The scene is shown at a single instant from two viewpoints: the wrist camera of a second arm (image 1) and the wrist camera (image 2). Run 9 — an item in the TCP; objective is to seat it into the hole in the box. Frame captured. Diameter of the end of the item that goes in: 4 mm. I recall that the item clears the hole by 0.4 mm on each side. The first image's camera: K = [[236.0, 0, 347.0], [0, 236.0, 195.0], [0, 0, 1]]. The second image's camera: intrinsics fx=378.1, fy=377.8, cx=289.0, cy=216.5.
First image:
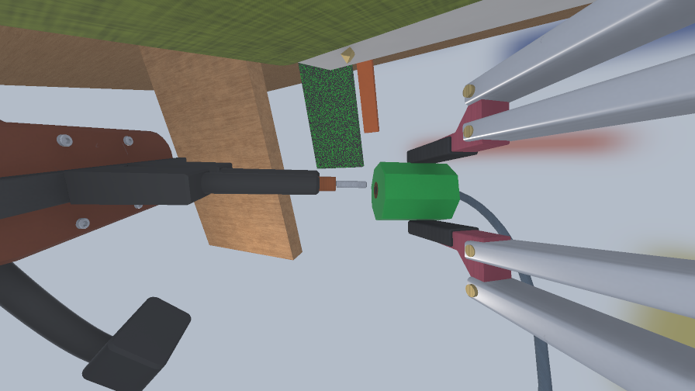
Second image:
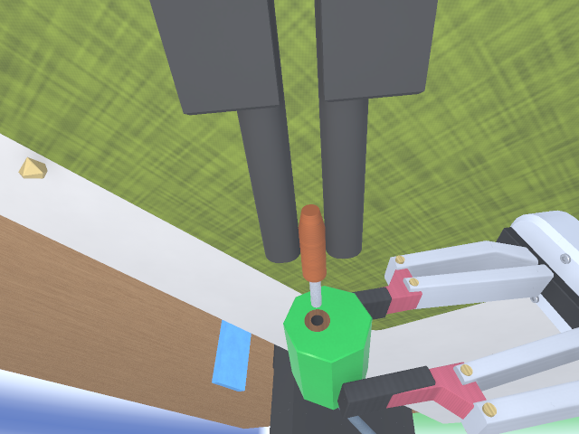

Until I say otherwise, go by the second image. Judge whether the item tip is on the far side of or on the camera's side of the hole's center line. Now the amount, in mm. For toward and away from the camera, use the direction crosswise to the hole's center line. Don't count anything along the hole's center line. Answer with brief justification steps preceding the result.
The second image: leading end at [316, 304], hole at [317, 320]
The first image: leading end at [366, 184], hole at [375, 190]
Let g be the gap along the axis, d the offset away from the second image's camera, and s the offset to the right in the second image
s ≈ 0.2 mm
In the second image it looks 5.9 mm out along the axis: 0.55 g + 0.84 d = 5.9
In the first image it looks 5.4 mm out along the axis: 0.97 g - 0.05 d - 0.23 s = 5.4
Solving: g = 5.8 mm, d = 3.2 mm
So: 3.2 mm to the far side
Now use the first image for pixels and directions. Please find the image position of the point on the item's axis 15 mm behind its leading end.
[340, 184]
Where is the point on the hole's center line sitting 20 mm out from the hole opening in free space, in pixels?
[341, 189]
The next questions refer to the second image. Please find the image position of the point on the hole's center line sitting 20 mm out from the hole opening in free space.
[314, 287]
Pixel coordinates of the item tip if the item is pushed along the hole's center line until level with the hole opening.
[317, 313]
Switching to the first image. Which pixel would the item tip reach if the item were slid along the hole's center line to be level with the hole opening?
[376, 184]
